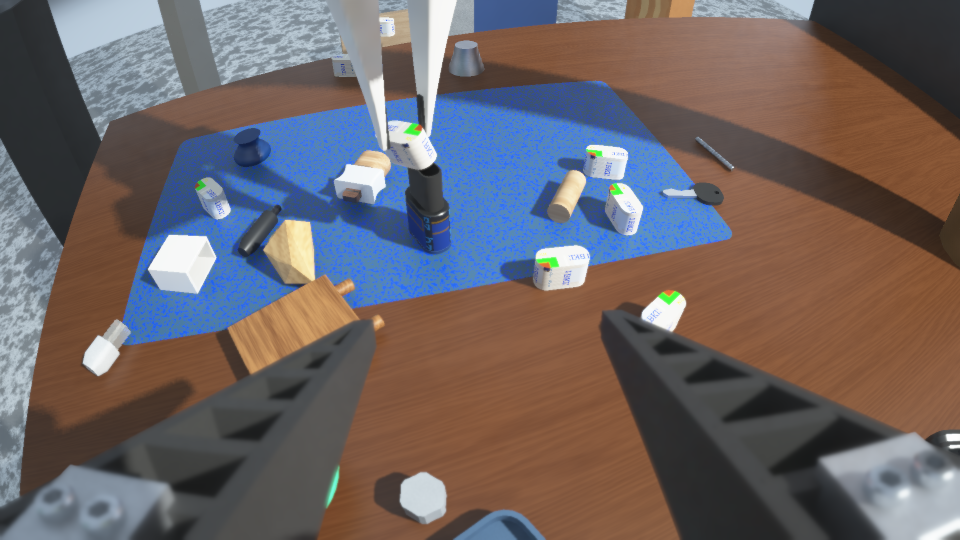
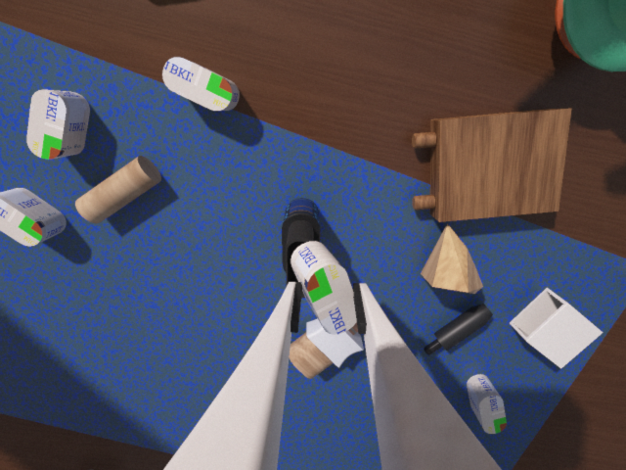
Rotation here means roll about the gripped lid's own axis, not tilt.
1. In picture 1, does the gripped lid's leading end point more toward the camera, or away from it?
Away
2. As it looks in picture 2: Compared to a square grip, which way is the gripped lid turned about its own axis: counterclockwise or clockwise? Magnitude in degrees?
Counterclockwise, 20°
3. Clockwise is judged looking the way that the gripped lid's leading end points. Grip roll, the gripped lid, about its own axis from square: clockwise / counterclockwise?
Counterclockwise
